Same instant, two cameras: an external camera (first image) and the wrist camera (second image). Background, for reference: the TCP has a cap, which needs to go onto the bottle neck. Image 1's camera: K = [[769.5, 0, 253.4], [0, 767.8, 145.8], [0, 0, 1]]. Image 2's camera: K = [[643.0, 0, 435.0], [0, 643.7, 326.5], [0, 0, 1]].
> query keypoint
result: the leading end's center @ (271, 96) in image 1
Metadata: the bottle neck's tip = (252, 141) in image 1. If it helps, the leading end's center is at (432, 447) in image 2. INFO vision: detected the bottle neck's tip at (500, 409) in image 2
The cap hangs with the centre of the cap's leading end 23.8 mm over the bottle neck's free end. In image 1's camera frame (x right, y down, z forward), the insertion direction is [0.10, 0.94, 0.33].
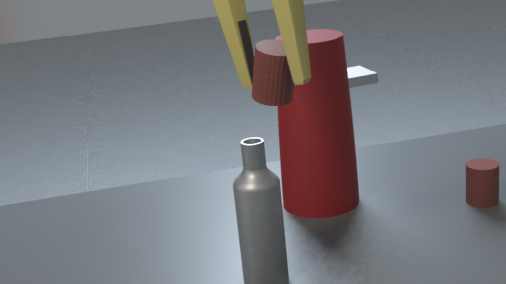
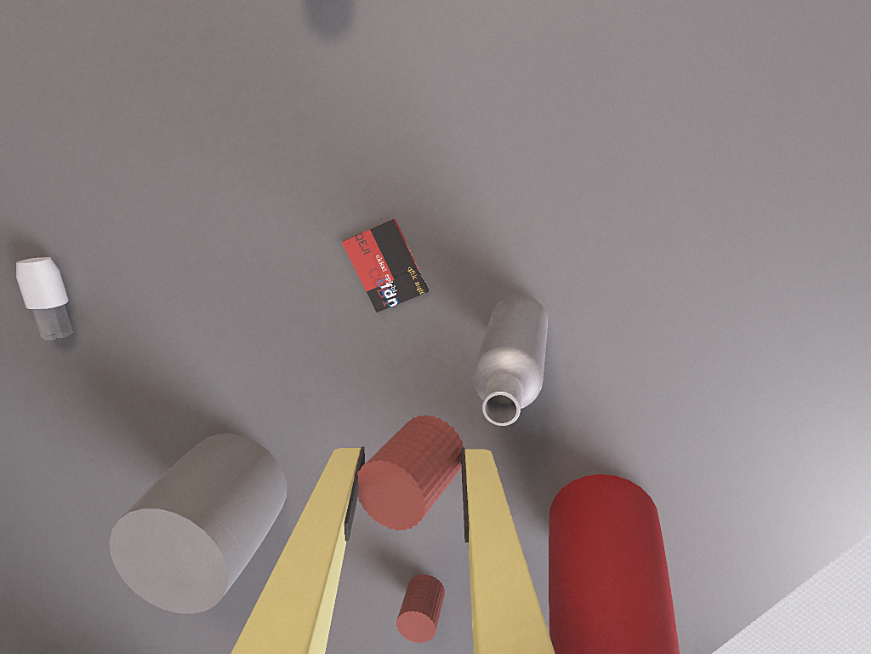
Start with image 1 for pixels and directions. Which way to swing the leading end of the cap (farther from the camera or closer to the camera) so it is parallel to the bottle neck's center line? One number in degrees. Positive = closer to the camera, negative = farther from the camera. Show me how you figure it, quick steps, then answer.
If it were straight, the cap would be seen about 74° from end-on
It's seen about 64° from end-on
Its rear end leans 74 - 64 = 10° closer to the camera, so its leading end points farther from the camera
=> 10
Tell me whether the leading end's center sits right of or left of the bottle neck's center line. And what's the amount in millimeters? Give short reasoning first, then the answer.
Leading end at (271, 96), bottle neck at (252, 141)
Gap along the axis ≈ 23.8 mm
Pushed straight on, it lands at (276, 146)
Its miss has a component of 23.7 px right
Scale that way ≈ 2.16 px/mm
Offset = 23.7 / 2.16 = 11.0 mm
=> 11.0 mm right
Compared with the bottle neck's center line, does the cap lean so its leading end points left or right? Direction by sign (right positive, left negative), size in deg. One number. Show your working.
Leading end at (271, 96)
20 mm back along its center line: (275, 55)
If it were straight, that would be at (267, 52)
The difference has a component of 7.6 px right
At about 2.3 px/mm, that's 7.6 / 2.3 = 3.3 mm
Its rear end leans asin(3.3 / 20) = 9° that way, so its leading end points left
=> -9
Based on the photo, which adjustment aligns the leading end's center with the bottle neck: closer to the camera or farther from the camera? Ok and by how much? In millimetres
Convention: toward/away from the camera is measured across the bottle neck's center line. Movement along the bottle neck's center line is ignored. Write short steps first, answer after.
Image 1: leading end at (271, 96), bottle neck at (252, 141)
Image 2: leading end at (432, 447), bottle neck at (500, 409)
Let g be the gap along the axis, d the offset away from image 1's camera, and s the offset to the right in image 1
s ≈ 11.0 mm
In image 1 it looks 18.8 mm out along the axis: 0.95 g + 0.33 d - 0.01 s = 18.8
In image 2 it looks -15.4 mm across the axis (right is positive): 0.82 d - 0.58 s = -15.4
Solving: g = 23.7 mm, d = -11.0 mm
=> 11.0 mm farther
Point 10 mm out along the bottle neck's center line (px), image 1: (250, 121)
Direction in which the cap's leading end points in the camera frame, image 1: [-0.08, 0.87, 0.49]
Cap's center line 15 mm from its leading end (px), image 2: (406, 476)
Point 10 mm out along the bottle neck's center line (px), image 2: (497, 426)
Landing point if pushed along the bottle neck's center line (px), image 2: (448, 405)
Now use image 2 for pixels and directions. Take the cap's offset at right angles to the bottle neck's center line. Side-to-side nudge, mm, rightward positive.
15.1 mm
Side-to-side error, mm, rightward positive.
-15.1 mm
